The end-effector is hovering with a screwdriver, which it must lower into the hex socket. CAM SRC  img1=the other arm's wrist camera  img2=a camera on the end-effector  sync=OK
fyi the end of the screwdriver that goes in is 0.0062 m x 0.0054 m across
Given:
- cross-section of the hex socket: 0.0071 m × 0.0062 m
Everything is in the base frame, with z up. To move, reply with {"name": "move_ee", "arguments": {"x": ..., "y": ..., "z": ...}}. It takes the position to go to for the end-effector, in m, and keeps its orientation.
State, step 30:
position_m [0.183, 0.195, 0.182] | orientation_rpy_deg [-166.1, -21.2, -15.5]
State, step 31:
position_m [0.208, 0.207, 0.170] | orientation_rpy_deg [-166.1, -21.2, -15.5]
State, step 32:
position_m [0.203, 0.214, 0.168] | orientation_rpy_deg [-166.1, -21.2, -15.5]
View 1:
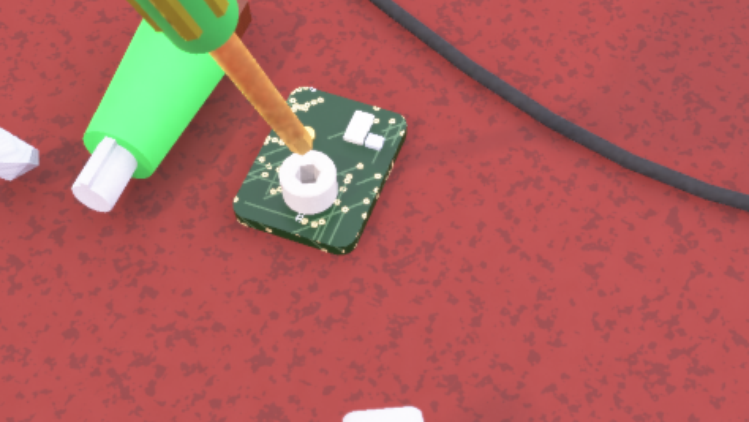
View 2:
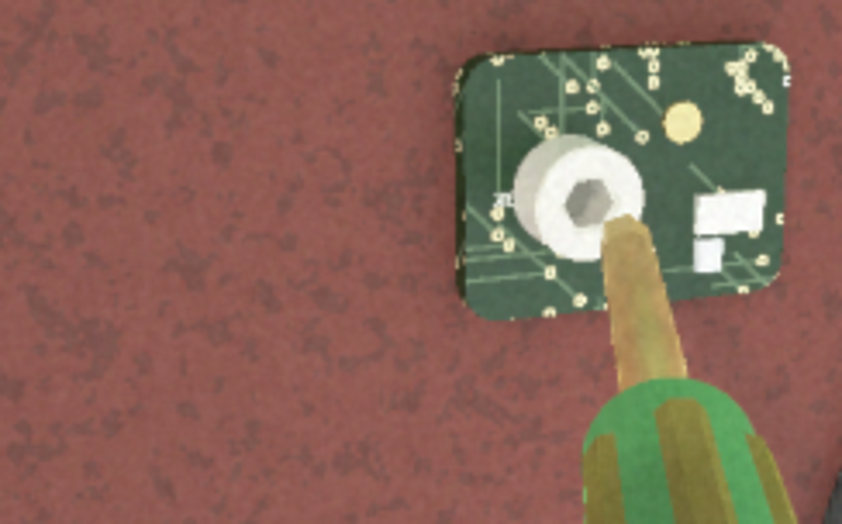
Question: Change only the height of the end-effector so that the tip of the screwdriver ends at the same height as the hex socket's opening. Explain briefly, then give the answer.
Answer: Now at [0.203, 0.214, 0.168]
Move by [0.000, 0.000, -0.014]
x: 0.203 + 0.000 = 0.203
y: 0.214 + 0.000 = 0.214
z: 0.168 - 0.014 = 0.154
Answer: {"name": "move_ee", "arguments": {"x": 0.203, "y": 0.214, "z": 0.154}}

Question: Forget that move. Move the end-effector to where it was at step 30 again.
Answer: {"name": "move_ee", "arguments": {"x": 0.183, "y": 0.195, "z": 0.182}}

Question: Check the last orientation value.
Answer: [-166.1, -21.2, -15.5]

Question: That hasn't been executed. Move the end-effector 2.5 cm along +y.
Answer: {"name": "move_ee", "arguments": {"x": 0.203, "y": 0.239, "z": 0.168}}
